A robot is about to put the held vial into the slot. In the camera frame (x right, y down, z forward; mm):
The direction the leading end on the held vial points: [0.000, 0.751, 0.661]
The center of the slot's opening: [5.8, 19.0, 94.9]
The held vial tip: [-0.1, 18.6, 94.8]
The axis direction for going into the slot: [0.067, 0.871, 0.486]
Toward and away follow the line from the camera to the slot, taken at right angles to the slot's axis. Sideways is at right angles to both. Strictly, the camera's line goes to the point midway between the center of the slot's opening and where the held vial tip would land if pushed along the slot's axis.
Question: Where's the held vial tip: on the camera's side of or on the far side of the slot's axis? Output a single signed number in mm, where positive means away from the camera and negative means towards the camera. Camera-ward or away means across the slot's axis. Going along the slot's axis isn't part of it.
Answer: 0.3
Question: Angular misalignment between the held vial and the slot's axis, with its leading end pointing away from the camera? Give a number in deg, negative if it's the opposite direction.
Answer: 12
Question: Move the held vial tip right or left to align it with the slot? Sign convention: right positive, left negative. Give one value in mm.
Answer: 5.8
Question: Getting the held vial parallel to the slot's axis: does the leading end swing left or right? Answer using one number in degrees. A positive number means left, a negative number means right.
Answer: -4
